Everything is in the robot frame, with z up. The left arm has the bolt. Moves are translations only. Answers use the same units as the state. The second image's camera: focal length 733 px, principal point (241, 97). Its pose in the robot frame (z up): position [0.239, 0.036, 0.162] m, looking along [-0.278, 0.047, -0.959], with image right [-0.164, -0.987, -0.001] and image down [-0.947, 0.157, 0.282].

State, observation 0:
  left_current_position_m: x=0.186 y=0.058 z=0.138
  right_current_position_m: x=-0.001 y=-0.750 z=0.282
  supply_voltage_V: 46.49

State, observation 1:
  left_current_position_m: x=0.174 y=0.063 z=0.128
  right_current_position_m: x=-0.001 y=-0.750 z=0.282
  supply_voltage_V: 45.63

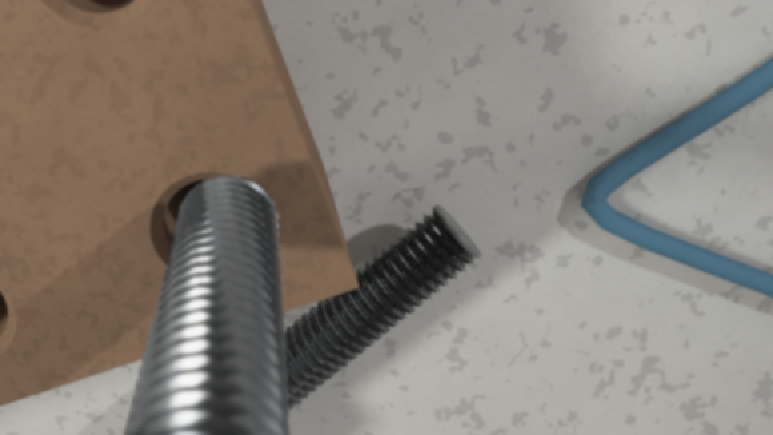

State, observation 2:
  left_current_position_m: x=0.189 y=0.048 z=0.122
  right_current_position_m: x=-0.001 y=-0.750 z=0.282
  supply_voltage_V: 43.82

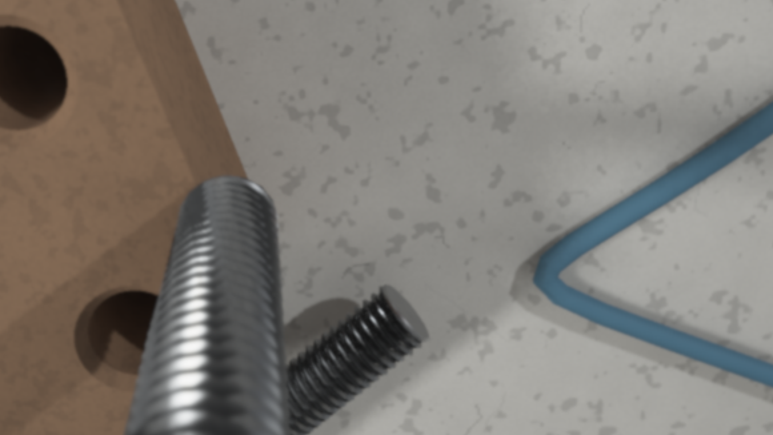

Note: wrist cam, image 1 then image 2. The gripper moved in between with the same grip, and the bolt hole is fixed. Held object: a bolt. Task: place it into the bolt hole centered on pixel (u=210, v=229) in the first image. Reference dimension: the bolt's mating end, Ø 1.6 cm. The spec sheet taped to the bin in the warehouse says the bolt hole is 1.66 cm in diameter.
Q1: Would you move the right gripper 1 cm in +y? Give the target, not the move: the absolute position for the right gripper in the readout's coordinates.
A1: x=-0.001 y=-0.740 z=0.282
